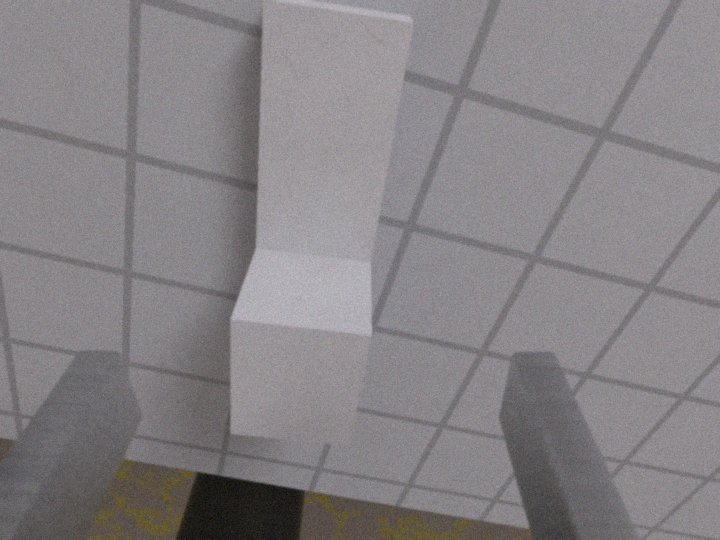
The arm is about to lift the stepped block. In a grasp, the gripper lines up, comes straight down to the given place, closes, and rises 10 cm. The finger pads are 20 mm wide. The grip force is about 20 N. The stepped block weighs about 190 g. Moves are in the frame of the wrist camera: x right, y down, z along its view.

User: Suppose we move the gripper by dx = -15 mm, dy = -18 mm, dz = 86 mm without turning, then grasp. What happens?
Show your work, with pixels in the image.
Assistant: Open fingertips: (196, 284) and (398, 284)
Their height above the table: 27 mm
Way in: clear.
The fingers overlap it by 34 mm from their tips.
Width at the pads: 46 mm
Once gripped, the pads press on it head-on.
Weight: about 190 g
Center of mass: (310, 278), 2 mm horizontally from the middle of where it's gripped
The pads can hold that.
Answer: It's held firmly, and lifts cleanly.

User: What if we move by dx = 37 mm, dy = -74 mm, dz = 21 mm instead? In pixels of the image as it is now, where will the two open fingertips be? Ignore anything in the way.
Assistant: (318, 67) and (629, 65)

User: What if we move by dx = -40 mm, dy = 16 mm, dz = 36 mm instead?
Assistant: (49, 411) and (322, 412)

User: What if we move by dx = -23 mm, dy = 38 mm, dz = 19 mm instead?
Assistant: (75, 521) and (386, 523)

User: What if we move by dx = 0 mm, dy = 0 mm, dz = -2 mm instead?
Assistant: (128, 386) and (507, 387)

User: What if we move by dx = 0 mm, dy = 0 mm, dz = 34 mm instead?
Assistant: (189, 355) and (468, 356)

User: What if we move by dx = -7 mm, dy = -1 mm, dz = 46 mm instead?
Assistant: (178, 344) and (434, 345)
